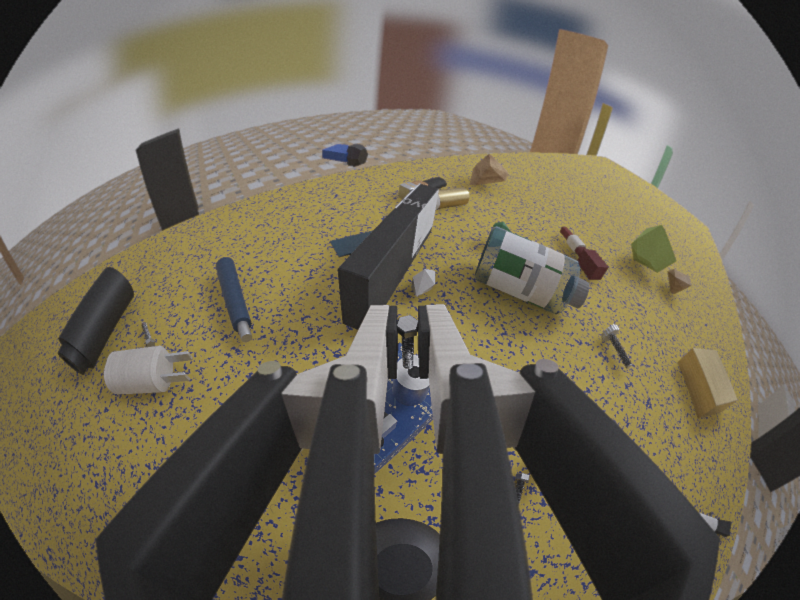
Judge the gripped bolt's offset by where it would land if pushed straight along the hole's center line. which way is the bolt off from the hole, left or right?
left
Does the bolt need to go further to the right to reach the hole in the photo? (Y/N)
Y
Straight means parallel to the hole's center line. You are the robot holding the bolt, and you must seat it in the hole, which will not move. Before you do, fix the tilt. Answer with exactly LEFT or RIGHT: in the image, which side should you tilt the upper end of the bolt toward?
RIGHT
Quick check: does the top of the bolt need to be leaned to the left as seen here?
No.
